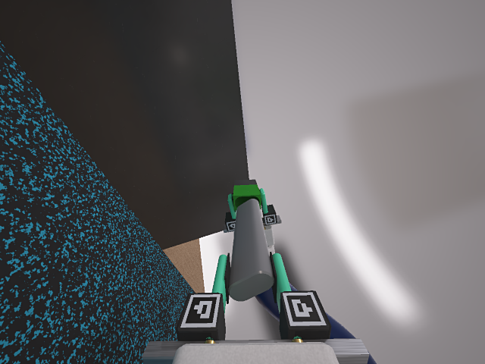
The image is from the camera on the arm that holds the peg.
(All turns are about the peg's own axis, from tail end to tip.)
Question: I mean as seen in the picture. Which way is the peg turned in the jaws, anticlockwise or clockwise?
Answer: anticlockwise
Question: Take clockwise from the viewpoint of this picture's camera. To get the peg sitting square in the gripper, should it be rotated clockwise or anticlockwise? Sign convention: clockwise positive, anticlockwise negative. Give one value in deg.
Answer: 31
